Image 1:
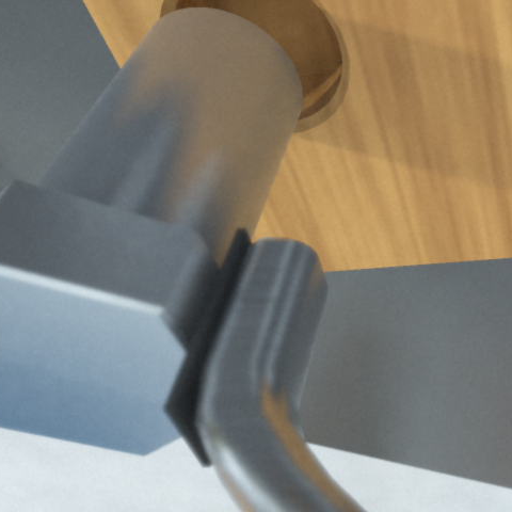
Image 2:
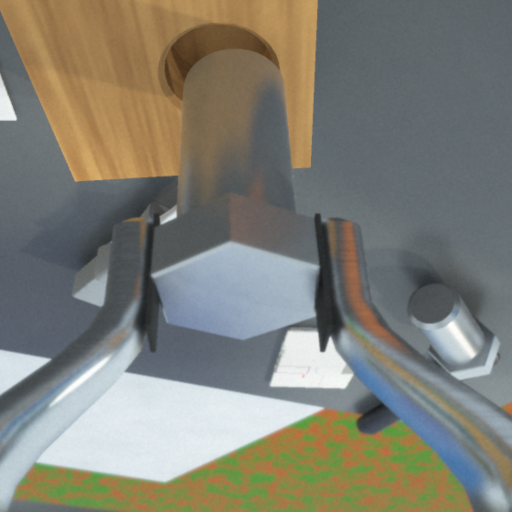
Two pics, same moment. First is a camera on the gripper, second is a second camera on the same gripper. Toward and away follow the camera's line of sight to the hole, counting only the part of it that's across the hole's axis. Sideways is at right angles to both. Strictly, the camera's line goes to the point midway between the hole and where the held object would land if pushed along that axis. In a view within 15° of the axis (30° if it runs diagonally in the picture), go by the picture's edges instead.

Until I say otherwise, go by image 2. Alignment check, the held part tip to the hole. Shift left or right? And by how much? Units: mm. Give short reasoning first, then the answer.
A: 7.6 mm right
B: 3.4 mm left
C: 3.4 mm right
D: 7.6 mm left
Tip at x=233, y=86, hole at x=218, y=76
Gap along the axis ≈ 4.4 mm
Pushed straight in, it lands at x=233, y=73
Its miss has a component of 14.9 px right
Scale that way ≈ 4.4 px/mm
Offset = 14.9 / 4.4 = 3.4 mm
Final answer: B

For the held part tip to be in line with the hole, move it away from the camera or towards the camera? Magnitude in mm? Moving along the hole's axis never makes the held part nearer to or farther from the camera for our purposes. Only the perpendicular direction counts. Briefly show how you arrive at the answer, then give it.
Image 2: tip at x=233, y=86, hole at x=218, y=76
Image 1: tip at x=228, y=74, hole at x=257, y=55
Let g be the gap along the axis, d the offset away from image 2's camera, and s the offset to the right in image 2
s ≈ 3.4 mm
In image 2 it looks 2.1 mm out along the axis: 0.64 g + 0.77 d - 0.01 s = 2.1
In image 1 it looks 4.7 mm out along the axis: 0.54 g - 0.65 d + 0.53 s = 4.7
Solving: g = 4.4 mm, d = -0.8 mm
Final answer: Away, 0.8 mm

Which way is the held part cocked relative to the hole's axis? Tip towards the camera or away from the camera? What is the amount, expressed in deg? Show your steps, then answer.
If it were straight, the held part would be seen about 41° from end-on
It's seen about 39° from end-on
Its rear end leans 41 - 39 = 2° towards the camera, so its tip points away from the camera
Final answer: Away, 2°
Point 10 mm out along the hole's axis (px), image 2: x=218, y=106
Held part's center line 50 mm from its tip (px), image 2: x=237, y=272
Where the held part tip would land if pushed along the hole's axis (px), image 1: x=236, y=60

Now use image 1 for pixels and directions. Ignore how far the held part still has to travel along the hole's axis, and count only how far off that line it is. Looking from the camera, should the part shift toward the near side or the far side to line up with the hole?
Near side
